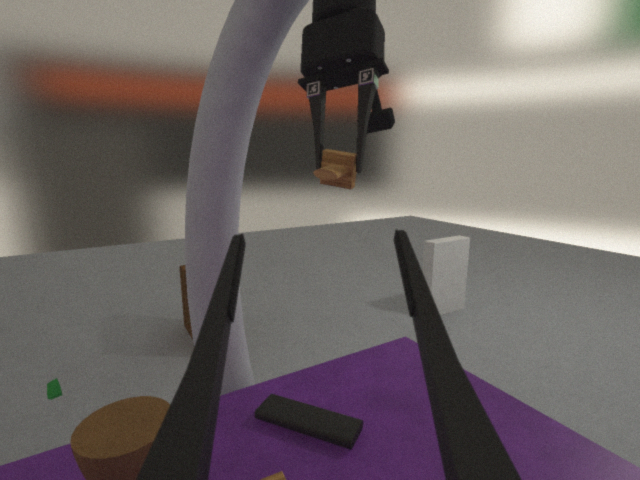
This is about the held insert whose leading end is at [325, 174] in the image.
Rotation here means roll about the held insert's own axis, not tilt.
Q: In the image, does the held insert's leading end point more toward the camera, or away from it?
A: toward
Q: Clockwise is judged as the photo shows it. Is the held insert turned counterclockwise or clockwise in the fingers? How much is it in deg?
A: 16° clockwise
